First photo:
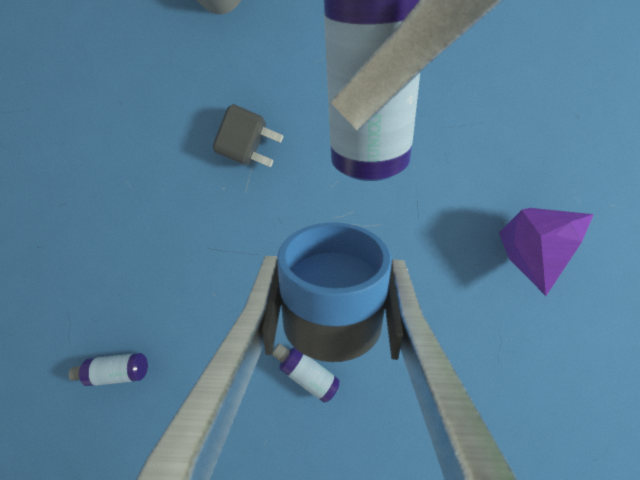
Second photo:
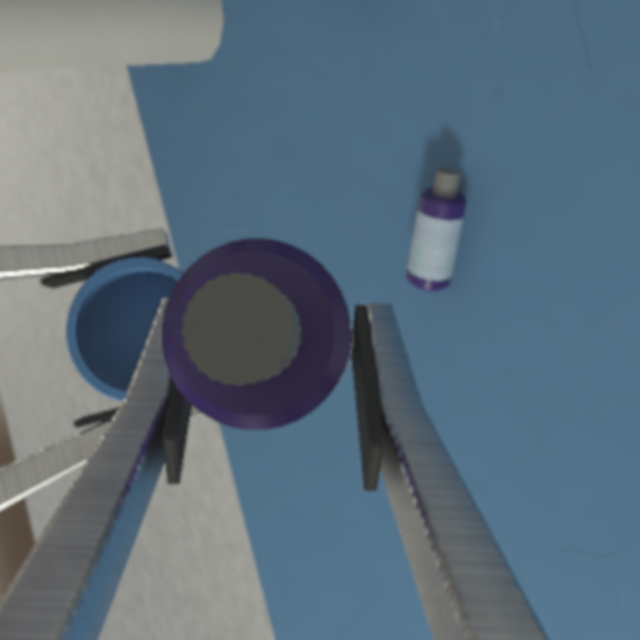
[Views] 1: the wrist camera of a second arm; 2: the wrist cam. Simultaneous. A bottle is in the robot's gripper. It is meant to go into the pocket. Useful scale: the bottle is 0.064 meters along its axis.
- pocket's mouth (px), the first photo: (334, 254)
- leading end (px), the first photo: (370, 162)
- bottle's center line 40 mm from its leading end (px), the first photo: (374, 18)
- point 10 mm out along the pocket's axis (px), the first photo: (335, 223)
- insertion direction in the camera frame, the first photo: [0.00, 0.79, 0.61]
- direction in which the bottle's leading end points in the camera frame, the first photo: [0.06, 0.73, 0.68]
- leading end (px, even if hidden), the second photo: (290, 341)
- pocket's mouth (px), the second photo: (137, 329)
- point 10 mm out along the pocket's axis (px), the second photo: (128, 329)
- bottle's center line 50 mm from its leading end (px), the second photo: (255, 332)
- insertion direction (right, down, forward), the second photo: [0.02, 0.10, 1.00]
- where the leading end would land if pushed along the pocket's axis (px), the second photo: (289, 340)
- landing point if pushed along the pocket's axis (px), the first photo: (367, 196)

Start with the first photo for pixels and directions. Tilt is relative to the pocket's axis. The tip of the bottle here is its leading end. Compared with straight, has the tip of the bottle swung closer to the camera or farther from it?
farther

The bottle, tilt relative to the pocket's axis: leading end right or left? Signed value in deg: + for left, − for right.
-3

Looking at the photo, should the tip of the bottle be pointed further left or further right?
It should be pointed further left.

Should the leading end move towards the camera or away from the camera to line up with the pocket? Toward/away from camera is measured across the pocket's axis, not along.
towards

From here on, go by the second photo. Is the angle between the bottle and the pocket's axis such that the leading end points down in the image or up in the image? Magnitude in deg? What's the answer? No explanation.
down, 2 degrees

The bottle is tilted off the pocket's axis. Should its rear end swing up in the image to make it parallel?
no
